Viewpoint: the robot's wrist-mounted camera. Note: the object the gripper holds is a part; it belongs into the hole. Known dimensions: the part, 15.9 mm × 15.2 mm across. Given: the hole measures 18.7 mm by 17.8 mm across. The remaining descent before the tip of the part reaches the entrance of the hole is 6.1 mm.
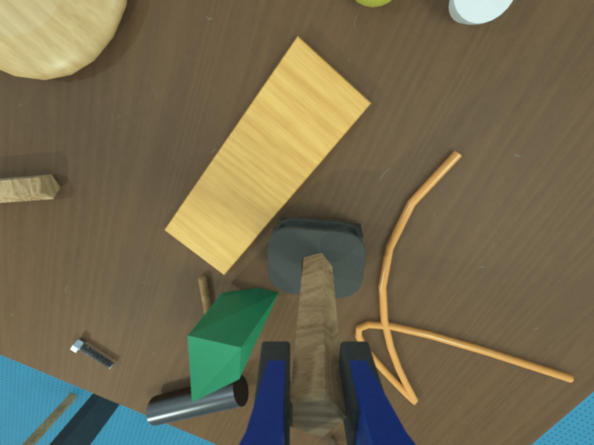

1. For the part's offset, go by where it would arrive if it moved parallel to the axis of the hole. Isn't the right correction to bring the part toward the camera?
No
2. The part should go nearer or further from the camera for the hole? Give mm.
Further, 4.8 mm.
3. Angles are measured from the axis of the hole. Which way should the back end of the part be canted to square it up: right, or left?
It should be canted left.
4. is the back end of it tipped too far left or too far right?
right
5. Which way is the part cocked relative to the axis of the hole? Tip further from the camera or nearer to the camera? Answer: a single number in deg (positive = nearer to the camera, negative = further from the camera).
-1
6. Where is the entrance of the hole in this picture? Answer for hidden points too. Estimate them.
[315, 267]
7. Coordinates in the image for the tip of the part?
[316, 265]
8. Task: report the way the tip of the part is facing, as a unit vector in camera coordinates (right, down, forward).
[0.08, -0.34, 0.94]
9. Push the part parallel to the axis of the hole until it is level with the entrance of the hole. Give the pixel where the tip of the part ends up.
[317, 260]
